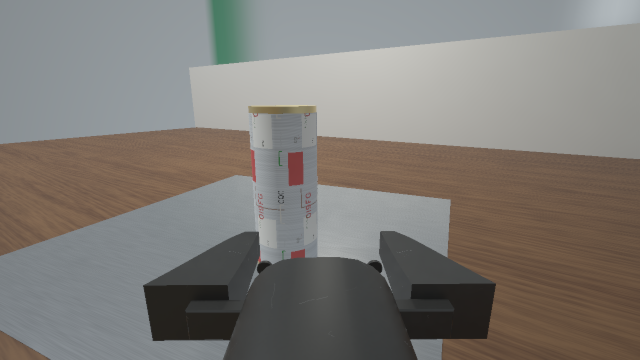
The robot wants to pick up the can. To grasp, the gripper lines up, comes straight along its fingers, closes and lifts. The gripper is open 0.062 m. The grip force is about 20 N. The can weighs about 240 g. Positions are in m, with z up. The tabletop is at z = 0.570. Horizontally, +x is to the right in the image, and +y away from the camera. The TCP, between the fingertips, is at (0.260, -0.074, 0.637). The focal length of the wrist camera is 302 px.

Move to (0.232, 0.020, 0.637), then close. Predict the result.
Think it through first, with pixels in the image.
Open fingertips: (247, 190) and (323, 190)
Their height above the table: 0.067 m
Way in: clear.
The fingers overlap it by 0.020 m from their tips.
Width at the pads: 0.050 m
Once gripped, the pads press on it about 15° from head-on.
Weight: about 240 g
Center of mass: (285, 187)
The pads can hold that.
Answer: It's held firmly, and lifts cleanly.
